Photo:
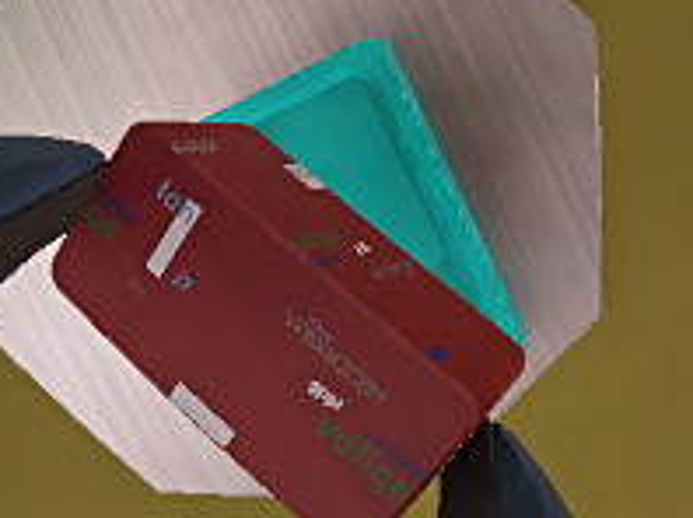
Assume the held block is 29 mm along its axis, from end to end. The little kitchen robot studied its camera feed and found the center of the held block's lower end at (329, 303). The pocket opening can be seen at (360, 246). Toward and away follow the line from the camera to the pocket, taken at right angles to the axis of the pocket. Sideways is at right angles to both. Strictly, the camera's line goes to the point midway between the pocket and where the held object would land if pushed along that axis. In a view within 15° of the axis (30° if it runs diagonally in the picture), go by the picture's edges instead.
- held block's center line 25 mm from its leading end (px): (254, 334)
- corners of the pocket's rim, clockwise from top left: (223, 138), (362, 70), (497, 352), (360, 408)
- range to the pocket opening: 17.9 cm
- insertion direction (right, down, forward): [0.10, -0.14, 0.98]
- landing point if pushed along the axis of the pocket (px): (362, 246)
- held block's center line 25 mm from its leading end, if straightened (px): (296, 360)

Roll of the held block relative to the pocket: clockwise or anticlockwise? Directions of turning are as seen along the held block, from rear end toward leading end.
anticlockwise

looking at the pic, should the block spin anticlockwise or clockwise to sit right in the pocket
clockwise
